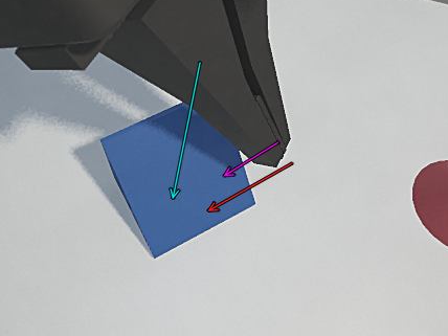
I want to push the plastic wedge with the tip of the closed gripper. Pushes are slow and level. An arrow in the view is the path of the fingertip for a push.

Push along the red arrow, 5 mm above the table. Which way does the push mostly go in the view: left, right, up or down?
left

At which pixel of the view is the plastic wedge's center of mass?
[177, 169]

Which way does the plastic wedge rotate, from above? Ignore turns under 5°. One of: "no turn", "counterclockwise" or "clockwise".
clockwise
